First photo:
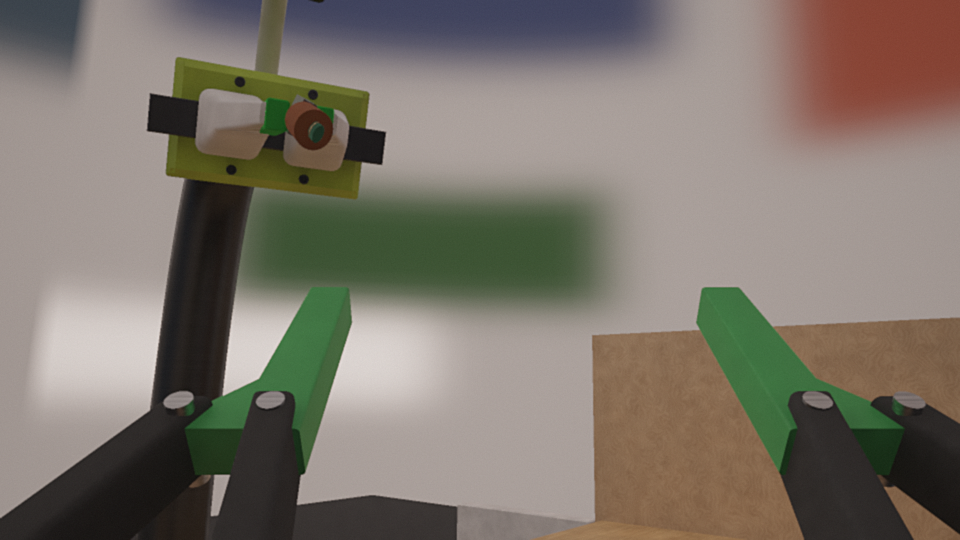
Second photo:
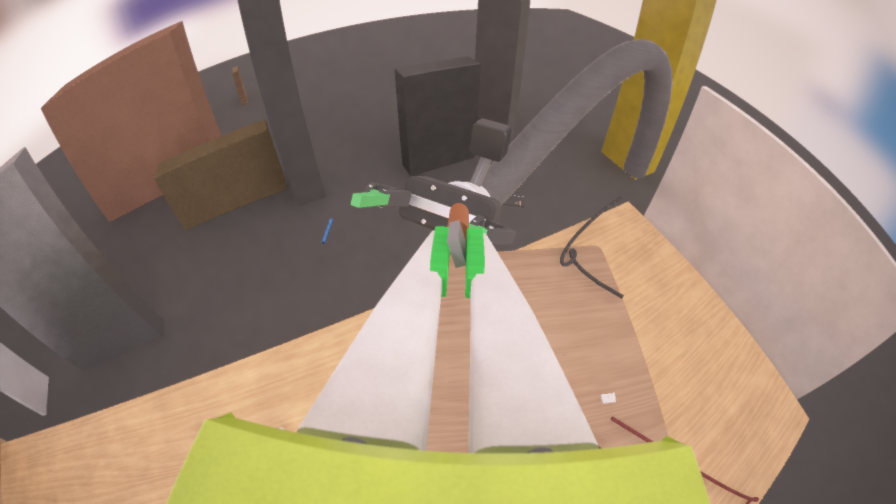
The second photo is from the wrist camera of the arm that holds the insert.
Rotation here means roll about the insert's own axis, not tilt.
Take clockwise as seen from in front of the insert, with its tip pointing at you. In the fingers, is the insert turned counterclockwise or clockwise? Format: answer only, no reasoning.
Clockwise

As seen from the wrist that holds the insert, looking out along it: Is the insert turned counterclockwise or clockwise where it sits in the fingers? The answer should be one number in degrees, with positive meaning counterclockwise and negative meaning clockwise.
+18.5

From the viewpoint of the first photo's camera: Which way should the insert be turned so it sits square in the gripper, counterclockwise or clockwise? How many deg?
Counterclockwise, 18.5 degrees

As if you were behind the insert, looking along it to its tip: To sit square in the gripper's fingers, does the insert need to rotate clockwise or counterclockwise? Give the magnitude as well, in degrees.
Clockwise, 18.5 degrees
